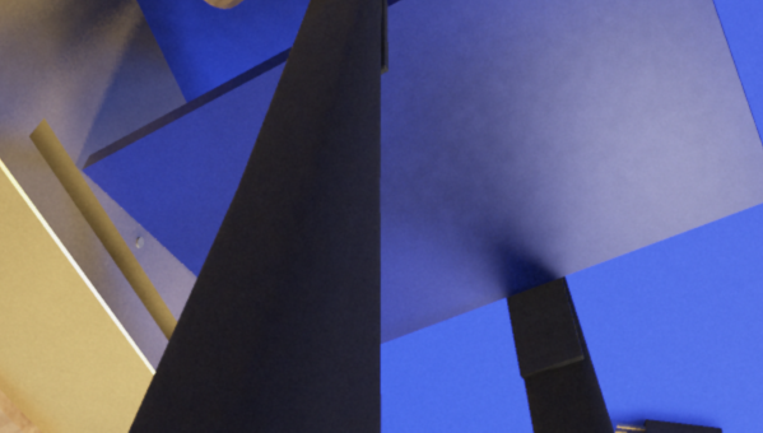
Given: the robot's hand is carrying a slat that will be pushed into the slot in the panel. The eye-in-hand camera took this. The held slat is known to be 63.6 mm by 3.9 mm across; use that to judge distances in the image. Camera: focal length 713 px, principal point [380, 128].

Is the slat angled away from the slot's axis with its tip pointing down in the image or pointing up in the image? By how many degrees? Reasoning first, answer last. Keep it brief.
Tip at [206, 276]
50 mm back along its center line: [441, 172]
If it were straight, that would be at [470, 268]
The difference has a component of 95.3 px up in the image
At about 5.98 px/mm, that's 95.3 / 5.98 = 15.9 mm
Its rear end leans asin(15.9 / 50) = 19° that way, so its tip points down in the image
=> down, 19 degrees

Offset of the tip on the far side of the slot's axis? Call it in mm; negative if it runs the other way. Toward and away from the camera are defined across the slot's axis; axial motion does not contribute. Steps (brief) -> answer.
Tip at [206, 276], slot at [127, 263]
Gap along the axis ≈ 11.2 mm
Pushed straight in, it lands at [153, 278]
Its miss has a component of 26.5 px farther from the camera
Scale that way ≈ 3.17 px/mm
Offset = 26.5 / 3.17 = 8.4 mm
=> 8.4

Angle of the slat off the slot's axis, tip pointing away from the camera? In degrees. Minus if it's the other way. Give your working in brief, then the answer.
If it were straight, the slat would be seen about 61° from end-on
It's seen about 55° from end-on
Its rear end leans 61 - 55 = 6° closer to the camera, so its tip points farther from the camera
=> 6
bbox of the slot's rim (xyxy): [28, 117, 199, 374]
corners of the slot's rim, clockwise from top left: [44, 117], [199, 355], [191, 374], [28, 136]
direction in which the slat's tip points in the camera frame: [-0.86, 0.41, 0.30]
